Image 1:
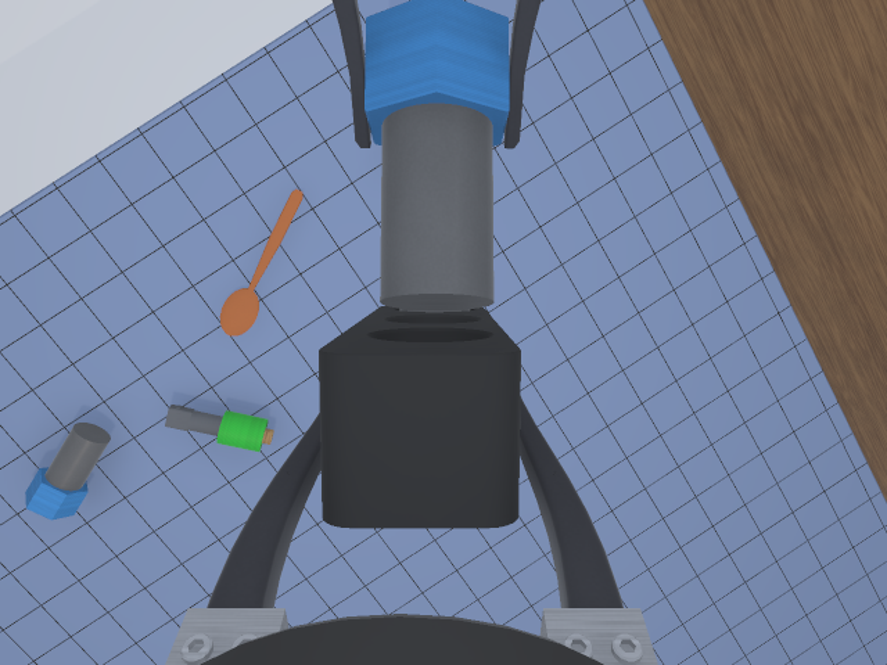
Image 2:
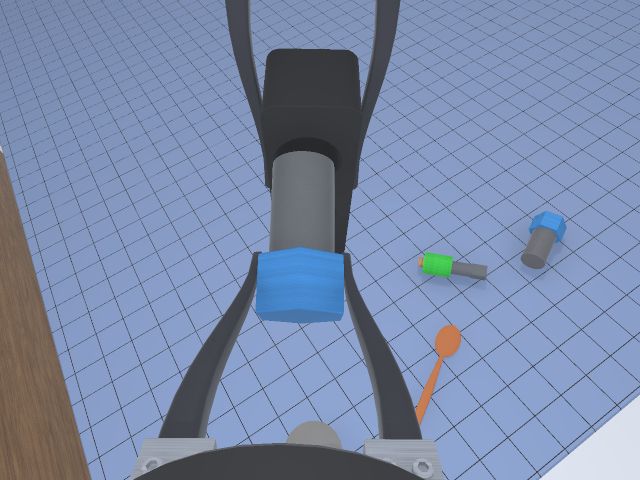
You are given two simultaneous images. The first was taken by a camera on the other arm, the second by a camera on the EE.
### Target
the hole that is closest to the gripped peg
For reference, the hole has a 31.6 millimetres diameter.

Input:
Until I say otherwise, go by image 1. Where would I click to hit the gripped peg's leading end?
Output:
(437,302)

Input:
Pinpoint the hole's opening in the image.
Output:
(430,334)

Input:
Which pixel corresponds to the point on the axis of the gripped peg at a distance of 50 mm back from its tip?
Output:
(437,111)

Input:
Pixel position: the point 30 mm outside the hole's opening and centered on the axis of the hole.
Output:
(430,218)

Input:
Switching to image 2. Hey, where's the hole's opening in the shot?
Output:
(307,161)

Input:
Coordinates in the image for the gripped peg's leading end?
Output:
(303,166)

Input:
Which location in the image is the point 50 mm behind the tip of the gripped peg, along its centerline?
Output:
(301,271)

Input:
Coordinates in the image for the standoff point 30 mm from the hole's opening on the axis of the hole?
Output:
(306,212)

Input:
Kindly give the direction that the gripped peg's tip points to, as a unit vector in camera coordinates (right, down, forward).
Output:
[0.01, -0.95, 0.32]

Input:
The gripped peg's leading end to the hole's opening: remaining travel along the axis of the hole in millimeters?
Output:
8.6 mm

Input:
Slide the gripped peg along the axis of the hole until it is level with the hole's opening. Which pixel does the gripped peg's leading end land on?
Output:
(303,152)

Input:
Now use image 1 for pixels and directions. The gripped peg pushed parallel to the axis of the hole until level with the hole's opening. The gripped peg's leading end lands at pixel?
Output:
(437,337)

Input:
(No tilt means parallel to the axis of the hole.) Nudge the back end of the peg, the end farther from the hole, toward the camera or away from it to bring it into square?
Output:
Toward the camera

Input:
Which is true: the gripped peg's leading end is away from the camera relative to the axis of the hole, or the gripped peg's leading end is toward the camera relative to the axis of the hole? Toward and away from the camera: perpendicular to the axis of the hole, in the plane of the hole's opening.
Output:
toward

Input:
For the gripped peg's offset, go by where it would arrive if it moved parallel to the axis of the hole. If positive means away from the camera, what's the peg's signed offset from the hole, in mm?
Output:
-6.5 mm

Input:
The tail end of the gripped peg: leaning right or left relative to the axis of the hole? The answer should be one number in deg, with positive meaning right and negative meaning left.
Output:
0.3

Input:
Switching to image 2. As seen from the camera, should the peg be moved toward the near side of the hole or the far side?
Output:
far

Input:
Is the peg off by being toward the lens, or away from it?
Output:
Toward the lens, 6.4 mm.
